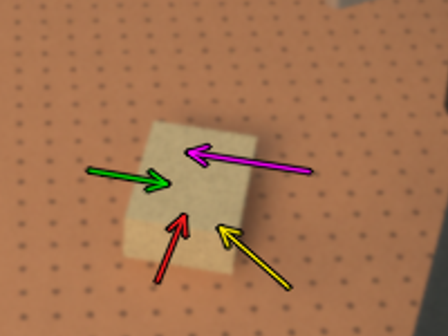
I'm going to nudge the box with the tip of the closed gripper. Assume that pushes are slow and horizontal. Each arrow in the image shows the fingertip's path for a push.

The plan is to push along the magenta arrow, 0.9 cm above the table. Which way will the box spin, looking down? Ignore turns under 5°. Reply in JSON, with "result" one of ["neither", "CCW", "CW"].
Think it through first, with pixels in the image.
The push goes from [309, 171] to [189, 152].
In the image, it goes mostly left.
The center of mass is at [191, 195]. Projected to the push's height, it's at [191, 200].
The push's line passes above the center of mass.
Pushing left, above the center of mass, turns it counterclockwise.
Answer: {"result": "CCW"}
